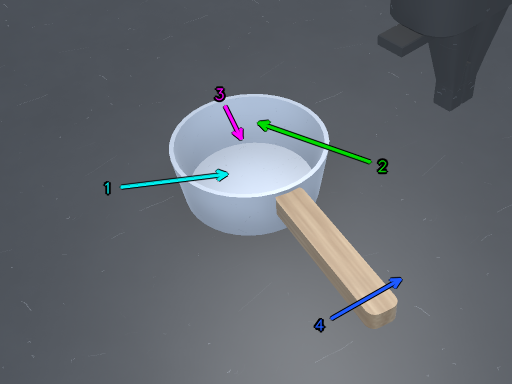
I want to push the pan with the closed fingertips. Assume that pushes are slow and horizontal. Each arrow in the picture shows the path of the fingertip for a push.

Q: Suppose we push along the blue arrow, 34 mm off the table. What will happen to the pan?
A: It slides, and turns counterclockwise by about 15° (seen from above).

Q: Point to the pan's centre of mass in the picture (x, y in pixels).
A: (257, 177)
